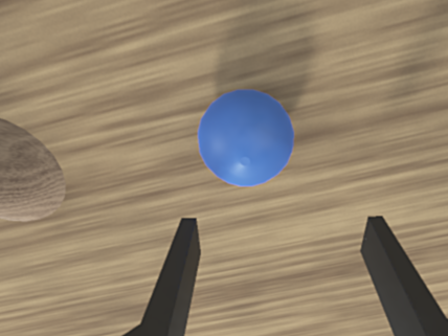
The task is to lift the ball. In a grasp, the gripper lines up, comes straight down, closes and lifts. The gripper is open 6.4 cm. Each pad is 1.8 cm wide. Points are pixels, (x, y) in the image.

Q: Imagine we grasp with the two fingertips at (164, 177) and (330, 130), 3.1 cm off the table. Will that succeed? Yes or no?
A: No
